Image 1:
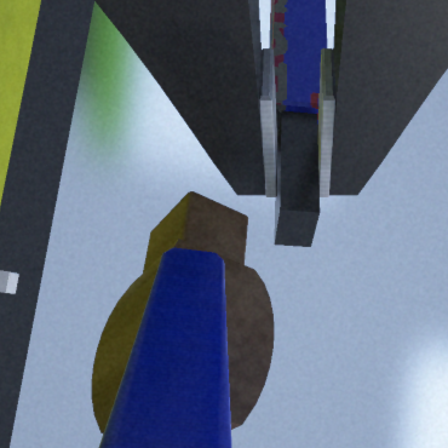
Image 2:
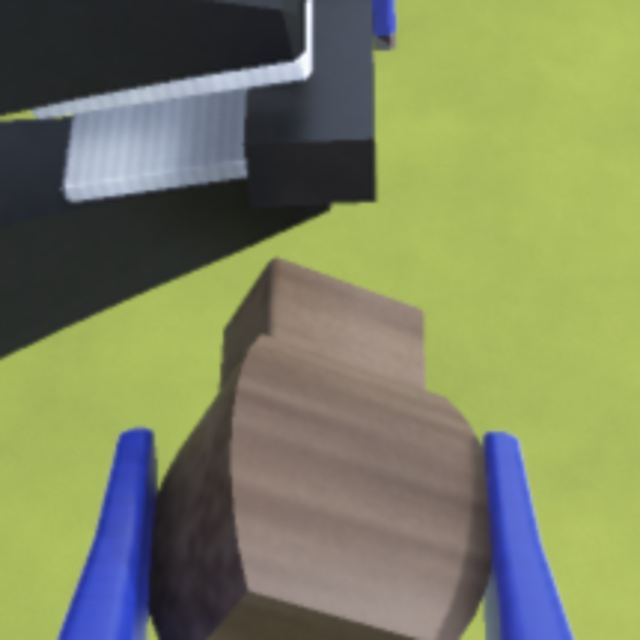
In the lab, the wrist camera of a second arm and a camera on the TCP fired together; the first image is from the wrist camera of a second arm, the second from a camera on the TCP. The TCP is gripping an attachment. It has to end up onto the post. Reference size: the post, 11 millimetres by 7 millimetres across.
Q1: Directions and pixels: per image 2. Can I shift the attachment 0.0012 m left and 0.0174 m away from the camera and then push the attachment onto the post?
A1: Not yet. That move goes the wrong way. Twist the attachment 30° counterclockwise, as seen from its rear end. Shift the attachment 0.0012 m left and 0.0174 m towards the camera. Then push it straight on.

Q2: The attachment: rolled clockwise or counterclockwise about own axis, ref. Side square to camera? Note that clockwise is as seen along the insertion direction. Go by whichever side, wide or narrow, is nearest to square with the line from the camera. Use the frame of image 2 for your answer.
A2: clockwise

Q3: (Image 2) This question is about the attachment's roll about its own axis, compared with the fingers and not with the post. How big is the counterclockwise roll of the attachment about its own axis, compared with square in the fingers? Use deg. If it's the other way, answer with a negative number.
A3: -26
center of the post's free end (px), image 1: (296, 229)
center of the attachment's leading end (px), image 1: (198, 224)
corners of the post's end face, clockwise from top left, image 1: (279, 209), (320, 212), (311, 247), (274, 244)
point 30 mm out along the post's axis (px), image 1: (296, 388)
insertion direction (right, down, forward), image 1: [0.00, -0.85, 0.52]
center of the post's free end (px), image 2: (311, 173)
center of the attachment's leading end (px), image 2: (322, 320)
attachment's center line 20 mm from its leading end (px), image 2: (318, 491)
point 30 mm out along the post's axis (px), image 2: (306, 442)
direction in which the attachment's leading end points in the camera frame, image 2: [0.03, -0.80, 0.60]
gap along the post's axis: 0.0004 m
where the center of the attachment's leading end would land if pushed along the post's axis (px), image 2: (322, 317)
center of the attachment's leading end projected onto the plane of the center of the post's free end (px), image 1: (198, 222)
